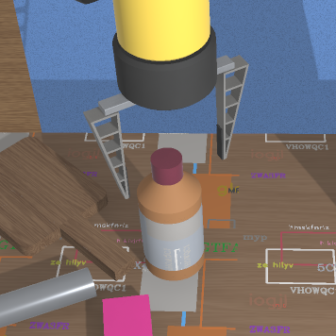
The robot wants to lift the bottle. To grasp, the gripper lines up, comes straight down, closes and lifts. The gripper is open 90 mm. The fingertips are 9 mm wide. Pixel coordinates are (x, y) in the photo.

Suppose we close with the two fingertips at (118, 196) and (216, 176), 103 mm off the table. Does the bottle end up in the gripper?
Yes
